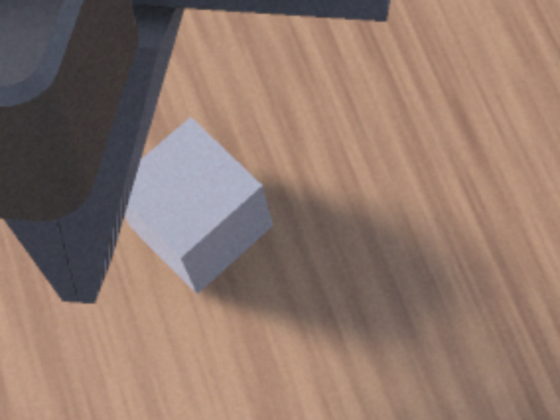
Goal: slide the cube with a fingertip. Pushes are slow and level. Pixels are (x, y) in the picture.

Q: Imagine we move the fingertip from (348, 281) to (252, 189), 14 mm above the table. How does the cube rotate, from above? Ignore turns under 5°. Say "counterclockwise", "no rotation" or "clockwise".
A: counterclockwise
